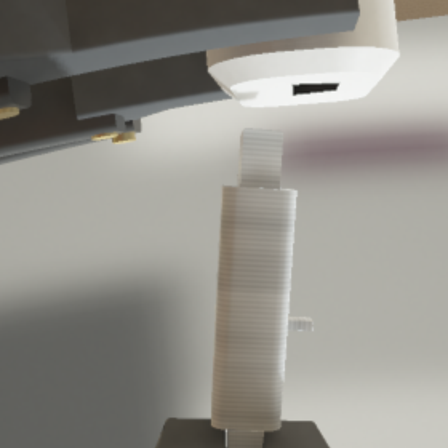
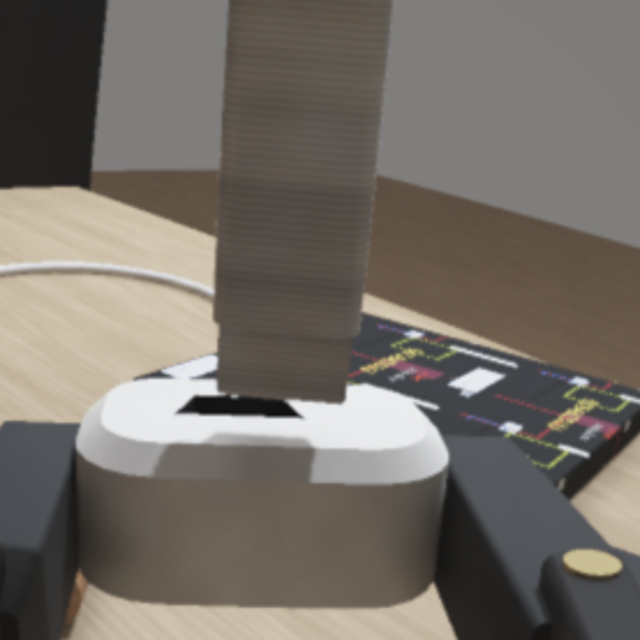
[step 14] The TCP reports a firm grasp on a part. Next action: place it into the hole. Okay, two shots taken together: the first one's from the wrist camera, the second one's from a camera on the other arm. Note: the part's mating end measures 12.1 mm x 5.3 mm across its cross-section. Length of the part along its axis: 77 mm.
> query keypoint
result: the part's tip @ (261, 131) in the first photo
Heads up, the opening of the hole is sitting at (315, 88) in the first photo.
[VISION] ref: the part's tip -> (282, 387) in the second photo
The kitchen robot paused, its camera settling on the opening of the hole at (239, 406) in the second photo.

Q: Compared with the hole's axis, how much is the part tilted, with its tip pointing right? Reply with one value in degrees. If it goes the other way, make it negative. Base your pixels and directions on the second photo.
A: -1
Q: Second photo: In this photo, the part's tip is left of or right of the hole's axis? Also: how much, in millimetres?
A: right, 4.1 mm
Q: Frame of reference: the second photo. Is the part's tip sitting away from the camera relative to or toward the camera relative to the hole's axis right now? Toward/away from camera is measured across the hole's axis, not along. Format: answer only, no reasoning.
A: toward
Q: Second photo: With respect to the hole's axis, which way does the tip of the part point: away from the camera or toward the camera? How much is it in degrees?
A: away, 9°
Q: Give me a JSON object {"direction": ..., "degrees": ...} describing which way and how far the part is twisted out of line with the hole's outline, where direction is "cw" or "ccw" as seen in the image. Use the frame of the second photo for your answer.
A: {"direction": "cw", "degrees": 6}
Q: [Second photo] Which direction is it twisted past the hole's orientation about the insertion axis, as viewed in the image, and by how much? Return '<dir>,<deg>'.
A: clockwise,6
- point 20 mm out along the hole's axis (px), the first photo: (328, 236)
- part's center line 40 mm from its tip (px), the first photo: (244, 410)
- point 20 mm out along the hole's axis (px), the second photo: (248, 212)
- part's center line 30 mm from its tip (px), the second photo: (306, 71)
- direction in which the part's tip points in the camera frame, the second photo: [-0.07, 0.89, 0.45]
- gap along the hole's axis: 4.9 mm
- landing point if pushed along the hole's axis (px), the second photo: (279, 435)
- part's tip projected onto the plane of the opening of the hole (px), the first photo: (258, 96)
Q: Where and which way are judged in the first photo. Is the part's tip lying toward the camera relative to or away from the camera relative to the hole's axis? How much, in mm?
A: away, 3.8 mm
